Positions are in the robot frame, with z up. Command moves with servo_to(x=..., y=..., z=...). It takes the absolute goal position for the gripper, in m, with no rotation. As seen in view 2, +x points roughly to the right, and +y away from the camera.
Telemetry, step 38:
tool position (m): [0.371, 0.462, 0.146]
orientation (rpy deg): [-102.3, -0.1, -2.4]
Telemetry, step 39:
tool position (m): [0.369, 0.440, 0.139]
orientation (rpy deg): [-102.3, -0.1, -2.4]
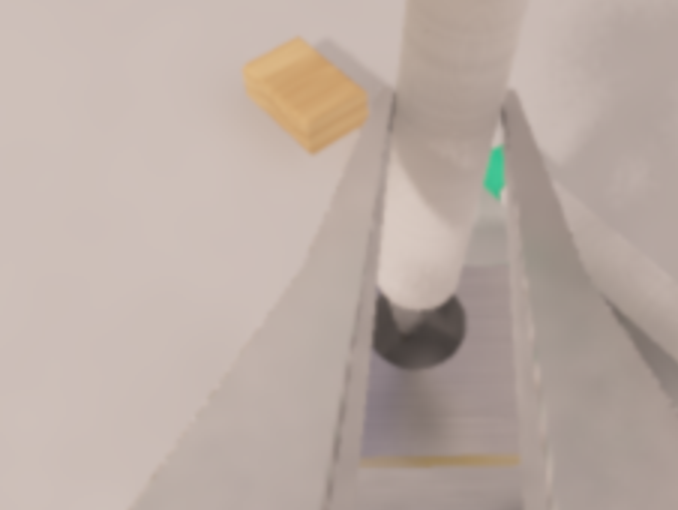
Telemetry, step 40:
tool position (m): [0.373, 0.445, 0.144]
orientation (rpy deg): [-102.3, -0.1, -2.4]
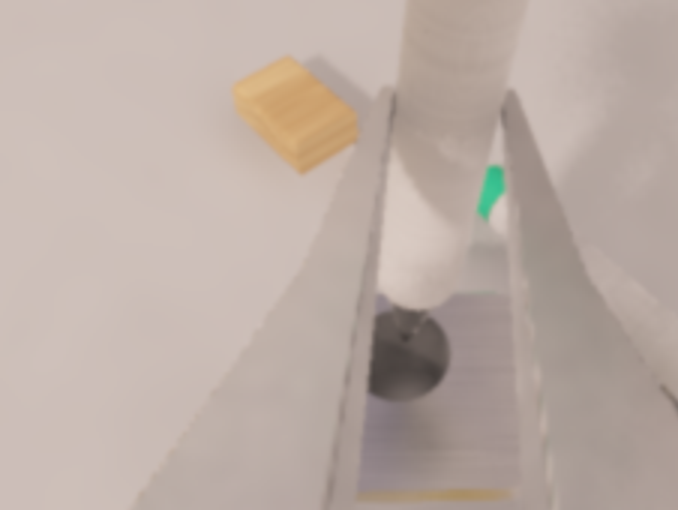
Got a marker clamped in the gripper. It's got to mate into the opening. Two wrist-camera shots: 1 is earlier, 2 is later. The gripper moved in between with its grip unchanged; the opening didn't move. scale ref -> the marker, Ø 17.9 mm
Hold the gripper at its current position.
servo_to(x=0.373, y=0.445, z=0.144)

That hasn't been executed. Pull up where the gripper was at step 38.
[0.371, 0.462, 0.146]

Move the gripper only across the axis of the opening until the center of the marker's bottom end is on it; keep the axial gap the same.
servo_to(x=0.372, y=0.445, z=0.144)

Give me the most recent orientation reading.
[-102.3, -0.1, -2.4]
